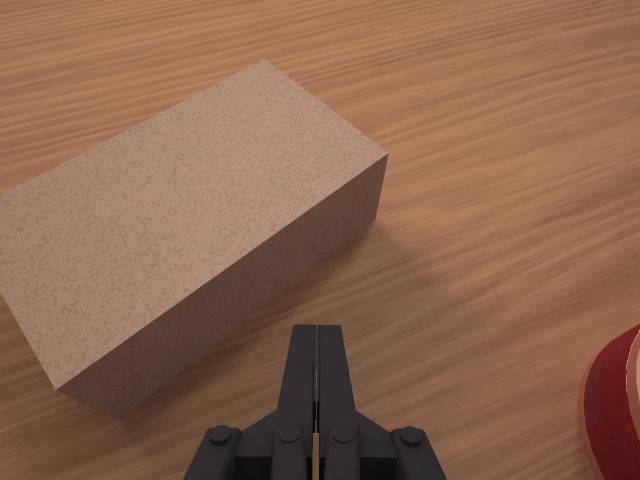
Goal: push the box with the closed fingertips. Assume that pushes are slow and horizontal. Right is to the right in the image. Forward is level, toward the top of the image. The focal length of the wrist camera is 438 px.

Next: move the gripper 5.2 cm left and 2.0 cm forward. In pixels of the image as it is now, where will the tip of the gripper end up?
[167, 283]

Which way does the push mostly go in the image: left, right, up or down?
left

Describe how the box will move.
It slides, and turns clockwise by about 20° (seen from above).
